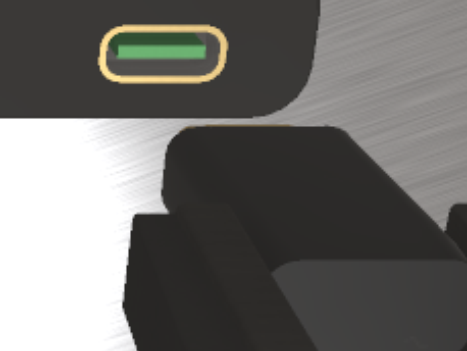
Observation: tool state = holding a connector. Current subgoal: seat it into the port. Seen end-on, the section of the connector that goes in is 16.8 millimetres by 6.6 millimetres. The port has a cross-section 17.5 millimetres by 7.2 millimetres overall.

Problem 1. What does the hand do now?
It's lined up and straight, so guide it straight in.
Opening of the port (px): (162, 53)
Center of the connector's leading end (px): (237, 147)
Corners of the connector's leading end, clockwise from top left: (175, 124), (304, 123), (298, 170), (170, 170)
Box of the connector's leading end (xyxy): [170, 123, 304, 170]
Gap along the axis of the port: 36.5 mm
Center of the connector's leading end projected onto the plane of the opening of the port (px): (164, 53)
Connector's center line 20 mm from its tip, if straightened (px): (289, 214)
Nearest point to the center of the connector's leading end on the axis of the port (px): (235, 148)
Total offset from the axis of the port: 0.3 mm
